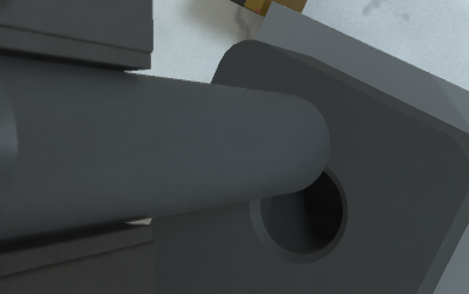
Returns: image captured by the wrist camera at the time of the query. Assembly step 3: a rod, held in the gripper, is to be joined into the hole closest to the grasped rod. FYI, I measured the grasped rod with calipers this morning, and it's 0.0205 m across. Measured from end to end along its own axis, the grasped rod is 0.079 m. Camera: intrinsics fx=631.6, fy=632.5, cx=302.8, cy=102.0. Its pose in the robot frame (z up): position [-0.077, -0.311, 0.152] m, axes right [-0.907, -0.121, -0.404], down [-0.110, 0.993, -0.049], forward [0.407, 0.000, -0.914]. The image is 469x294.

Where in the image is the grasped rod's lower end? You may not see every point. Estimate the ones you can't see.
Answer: (288, 143)
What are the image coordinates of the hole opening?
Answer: (297, 209)
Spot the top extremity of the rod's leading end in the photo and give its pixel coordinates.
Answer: (283, 104)
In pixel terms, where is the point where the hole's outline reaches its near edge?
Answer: (339, 203)
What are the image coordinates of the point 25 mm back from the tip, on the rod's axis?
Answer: (224, 144)
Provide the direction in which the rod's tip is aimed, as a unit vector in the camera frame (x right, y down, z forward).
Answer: [0.43, 0.05, 0.90]
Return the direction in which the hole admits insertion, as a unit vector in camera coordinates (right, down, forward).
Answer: [0.40, 0.05, 0.91]
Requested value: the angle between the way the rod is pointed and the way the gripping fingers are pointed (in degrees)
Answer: 0
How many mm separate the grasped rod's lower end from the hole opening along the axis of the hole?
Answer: 19.4 mm
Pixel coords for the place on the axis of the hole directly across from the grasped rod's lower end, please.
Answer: (259, 218)
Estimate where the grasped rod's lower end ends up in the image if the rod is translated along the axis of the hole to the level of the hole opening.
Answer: (323, 142)
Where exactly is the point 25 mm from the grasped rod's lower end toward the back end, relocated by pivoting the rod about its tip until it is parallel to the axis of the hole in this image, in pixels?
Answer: (228, 144)
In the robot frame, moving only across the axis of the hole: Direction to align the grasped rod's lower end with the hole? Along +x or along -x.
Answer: +x
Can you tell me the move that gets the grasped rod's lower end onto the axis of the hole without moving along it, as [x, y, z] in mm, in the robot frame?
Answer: [4.7, 16.9, 0.0]
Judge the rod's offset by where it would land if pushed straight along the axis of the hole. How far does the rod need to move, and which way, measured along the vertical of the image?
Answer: 14.8 mm toward the bottom
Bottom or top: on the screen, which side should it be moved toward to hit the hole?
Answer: bottom
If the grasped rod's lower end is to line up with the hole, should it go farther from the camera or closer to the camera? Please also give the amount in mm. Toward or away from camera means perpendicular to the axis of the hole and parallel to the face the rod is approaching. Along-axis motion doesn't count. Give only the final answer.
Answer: 9.3 mm farther
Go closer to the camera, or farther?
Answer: Farther.
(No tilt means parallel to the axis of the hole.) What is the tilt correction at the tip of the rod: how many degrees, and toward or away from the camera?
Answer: 2° away from the camera
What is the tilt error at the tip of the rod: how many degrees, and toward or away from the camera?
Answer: 2° toward the camera
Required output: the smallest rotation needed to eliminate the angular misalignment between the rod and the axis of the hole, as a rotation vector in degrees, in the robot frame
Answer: [0, -2, 0]
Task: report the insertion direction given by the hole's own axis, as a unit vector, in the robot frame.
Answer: [0.00, 0.00, -1.00]
